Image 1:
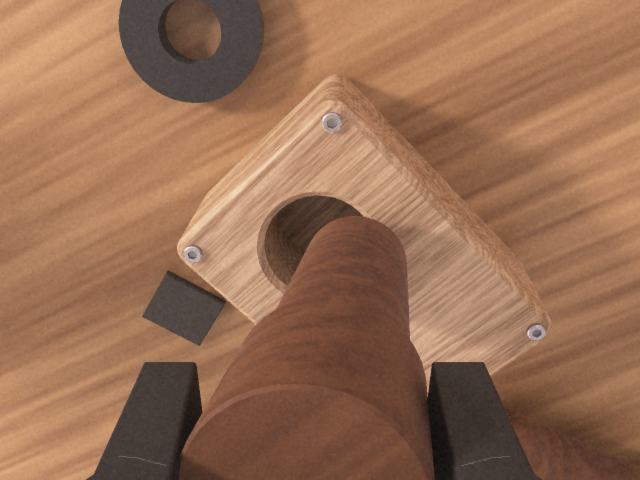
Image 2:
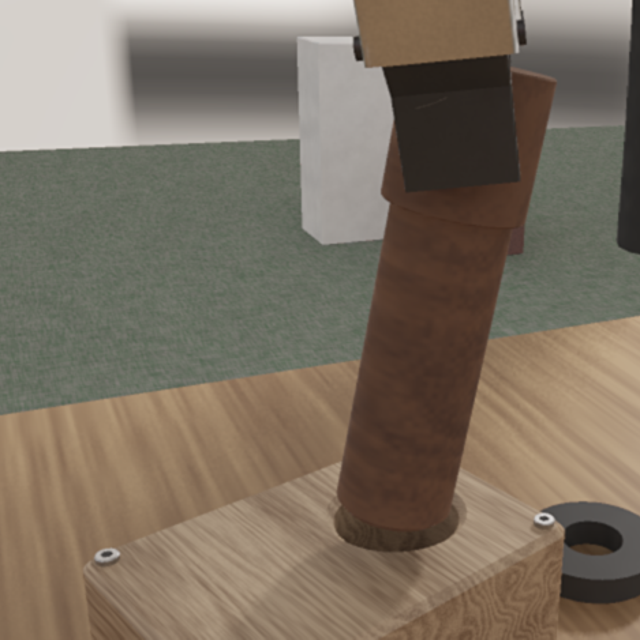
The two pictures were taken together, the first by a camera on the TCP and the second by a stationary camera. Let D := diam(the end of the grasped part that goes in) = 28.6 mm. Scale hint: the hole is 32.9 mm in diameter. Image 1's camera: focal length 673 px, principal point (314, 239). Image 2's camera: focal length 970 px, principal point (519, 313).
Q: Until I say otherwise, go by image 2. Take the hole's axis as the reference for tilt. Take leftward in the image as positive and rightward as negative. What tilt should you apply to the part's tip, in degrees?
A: -10.0°
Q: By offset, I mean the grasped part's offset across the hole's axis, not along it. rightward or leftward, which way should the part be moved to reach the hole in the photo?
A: rightward
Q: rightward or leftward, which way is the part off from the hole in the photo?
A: leftward
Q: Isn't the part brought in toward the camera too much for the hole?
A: Yes
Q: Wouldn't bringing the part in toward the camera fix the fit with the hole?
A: No
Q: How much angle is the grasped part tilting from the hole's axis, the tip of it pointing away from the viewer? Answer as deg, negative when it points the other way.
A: -2.9
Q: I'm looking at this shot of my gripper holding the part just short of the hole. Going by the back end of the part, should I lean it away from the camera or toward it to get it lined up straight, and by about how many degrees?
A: Toward the camera, 2.9°
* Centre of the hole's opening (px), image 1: (319, 250)
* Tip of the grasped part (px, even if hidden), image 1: (356, 264)
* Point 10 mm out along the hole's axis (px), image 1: (317, 265)
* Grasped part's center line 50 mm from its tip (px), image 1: (341, 330)
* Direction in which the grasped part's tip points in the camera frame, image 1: [0.12, -0.24, 0.96]
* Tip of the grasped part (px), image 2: (392, 505)
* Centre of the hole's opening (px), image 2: (396, 512)
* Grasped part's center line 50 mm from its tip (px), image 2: (431, 317)
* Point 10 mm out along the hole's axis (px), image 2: (397, 478)
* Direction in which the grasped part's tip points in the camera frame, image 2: [-0.21, 0.94, 0.27]
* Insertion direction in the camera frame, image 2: [-0.05, 0.94, 0.34]
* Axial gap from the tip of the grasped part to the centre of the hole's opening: 8.7 mm
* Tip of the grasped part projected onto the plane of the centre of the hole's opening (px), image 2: (392, 535)
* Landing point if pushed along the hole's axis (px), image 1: (356, 251)
